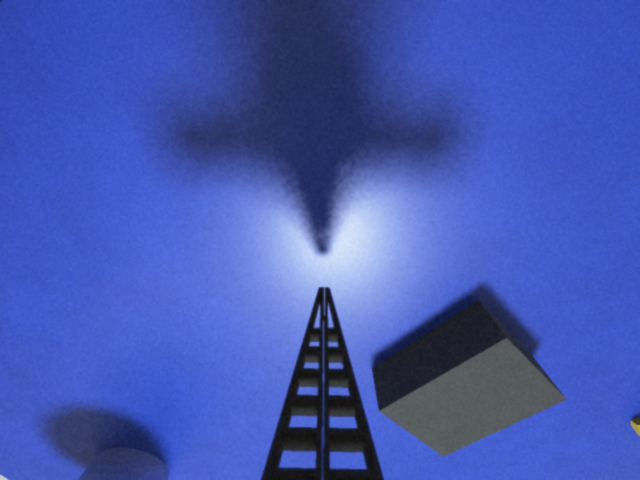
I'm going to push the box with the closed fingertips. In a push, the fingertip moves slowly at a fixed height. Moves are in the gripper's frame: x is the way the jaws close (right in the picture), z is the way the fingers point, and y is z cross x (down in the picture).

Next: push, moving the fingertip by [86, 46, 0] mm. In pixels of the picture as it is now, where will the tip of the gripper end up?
[481, 361]

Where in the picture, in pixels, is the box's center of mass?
[460, 382]

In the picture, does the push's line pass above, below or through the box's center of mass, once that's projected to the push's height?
Above it

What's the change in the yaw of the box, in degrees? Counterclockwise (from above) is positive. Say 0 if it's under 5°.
-18

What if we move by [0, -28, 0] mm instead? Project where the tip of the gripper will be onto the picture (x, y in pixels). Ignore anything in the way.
[324, 239]

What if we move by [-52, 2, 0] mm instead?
[218, 294]

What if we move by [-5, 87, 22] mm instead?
[315, 376]
